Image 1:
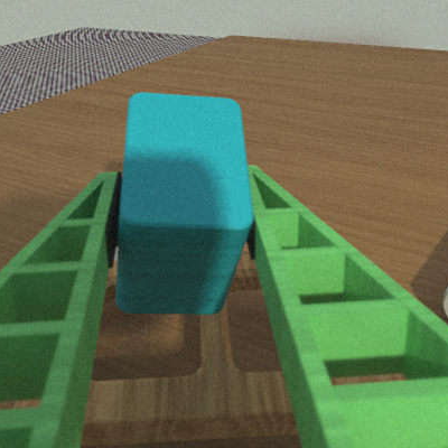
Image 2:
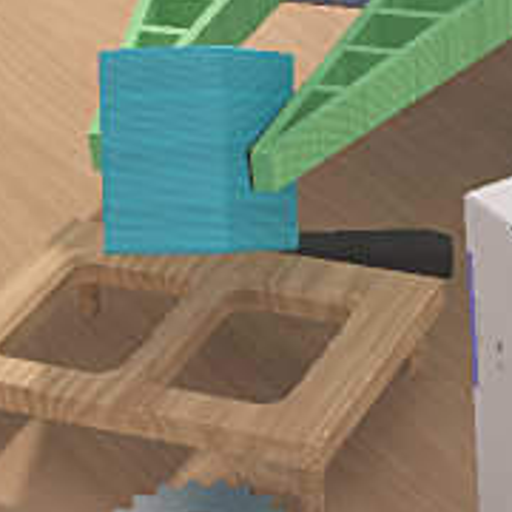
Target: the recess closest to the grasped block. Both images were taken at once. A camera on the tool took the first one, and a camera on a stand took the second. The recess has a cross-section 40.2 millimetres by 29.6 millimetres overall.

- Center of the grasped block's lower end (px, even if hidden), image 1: (170, 247)
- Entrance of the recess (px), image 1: (147, 319)
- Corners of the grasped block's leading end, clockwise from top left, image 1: (125, 189), (215, 193), (222, 313), (116, 311)
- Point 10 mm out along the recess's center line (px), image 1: (144, 288)
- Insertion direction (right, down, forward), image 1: [0.04, 0.95, 0.30]
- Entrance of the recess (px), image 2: (253, 338)
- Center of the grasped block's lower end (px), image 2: (203, 252)
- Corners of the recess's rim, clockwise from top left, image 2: (231, 279), (357, 300), (276, 402), (144, 377)
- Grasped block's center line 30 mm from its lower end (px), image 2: (199, 101)
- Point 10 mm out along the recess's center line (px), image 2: (248, 297)
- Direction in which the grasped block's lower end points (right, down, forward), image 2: [0.02, 0.99, 0.12]
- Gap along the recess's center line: 20.8 mm
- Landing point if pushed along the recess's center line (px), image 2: (214, 339)
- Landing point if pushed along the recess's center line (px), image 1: (175, 311)
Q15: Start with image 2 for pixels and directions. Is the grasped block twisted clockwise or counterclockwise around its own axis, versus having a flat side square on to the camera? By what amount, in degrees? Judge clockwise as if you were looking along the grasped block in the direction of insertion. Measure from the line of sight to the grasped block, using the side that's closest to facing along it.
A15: Clockwise, 26 degrees
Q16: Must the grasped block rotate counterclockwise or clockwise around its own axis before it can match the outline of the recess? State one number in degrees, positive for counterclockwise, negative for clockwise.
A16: -2
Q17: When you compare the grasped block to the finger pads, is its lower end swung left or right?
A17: Right
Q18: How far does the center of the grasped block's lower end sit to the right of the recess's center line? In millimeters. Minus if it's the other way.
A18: -8.0
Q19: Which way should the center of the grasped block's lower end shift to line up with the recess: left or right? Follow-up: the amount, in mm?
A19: Right, 8.0 mm
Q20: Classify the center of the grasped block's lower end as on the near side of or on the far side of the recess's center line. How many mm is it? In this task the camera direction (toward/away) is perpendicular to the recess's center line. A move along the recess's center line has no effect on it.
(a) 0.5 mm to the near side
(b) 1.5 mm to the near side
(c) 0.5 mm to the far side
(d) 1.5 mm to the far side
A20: d
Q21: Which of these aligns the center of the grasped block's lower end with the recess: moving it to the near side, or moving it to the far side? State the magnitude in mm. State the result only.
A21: Near side, 1.5 mm
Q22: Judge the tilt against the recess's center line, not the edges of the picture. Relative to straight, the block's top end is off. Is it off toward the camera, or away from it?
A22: away
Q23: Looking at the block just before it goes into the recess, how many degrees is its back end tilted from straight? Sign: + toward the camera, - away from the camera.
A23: -29°
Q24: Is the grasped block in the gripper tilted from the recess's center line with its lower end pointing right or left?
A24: Left
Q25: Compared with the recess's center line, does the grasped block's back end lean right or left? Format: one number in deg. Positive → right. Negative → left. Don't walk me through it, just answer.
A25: 5
